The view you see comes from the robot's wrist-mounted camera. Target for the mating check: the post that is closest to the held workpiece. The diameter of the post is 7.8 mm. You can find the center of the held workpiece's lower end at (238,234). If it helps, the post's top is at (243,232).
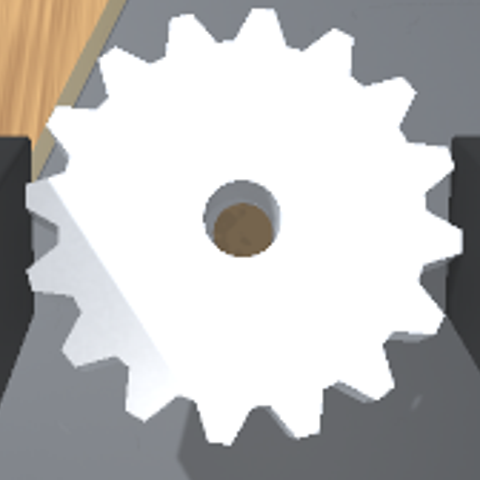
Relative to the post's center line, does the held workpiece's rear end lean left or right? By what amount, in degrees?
Right, 2°
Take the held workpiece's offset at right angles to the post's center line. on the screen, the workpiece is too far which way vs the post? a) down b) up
a
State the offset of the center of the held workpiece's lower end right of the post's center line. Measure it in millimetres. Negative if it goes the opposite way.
-0.5
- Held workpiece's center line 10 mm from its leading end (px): (241,222)
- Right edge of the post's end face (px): (272,232)
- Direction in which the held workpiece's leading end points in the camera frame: [0.00, 0.22, 0.98]
